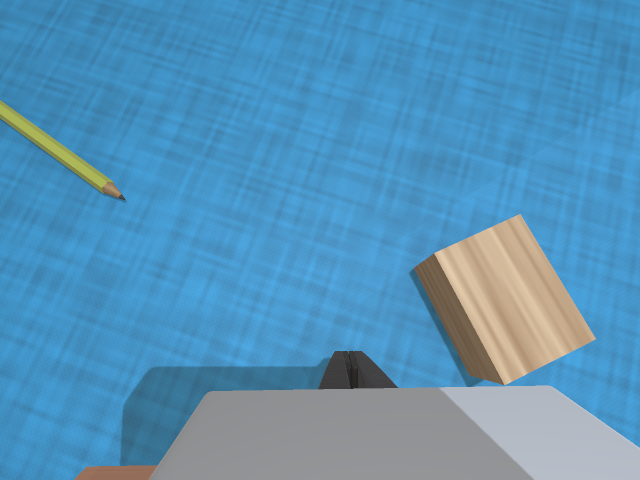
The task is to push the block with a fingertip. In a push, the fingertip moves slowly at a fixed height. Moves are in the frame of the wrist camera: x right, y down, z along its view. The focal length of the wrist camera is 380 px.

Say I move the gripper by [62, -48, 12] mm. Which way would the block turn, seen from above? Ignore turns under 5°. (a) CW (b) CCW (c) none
a

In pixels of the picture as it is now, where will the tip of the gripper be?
[496, 245]
